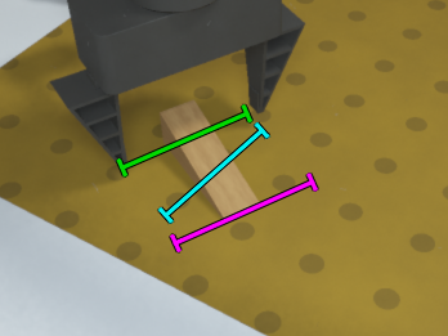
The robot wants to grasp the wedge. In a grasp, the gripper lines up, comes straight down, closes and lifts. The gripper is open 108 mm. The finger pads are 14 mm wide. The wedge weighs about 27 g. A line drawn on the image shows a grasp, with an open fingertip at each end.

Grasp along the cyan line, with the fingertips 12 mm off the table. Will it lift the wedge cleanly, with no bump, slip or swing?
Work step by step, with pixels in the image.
Open fingertips: [165, 215] and [261, 130]
Way in: clear.
The fingers overlap it by 5 mm from their tips.
They meet a corner or a slope.
That's too steep for friction to hold.
Answer: No.
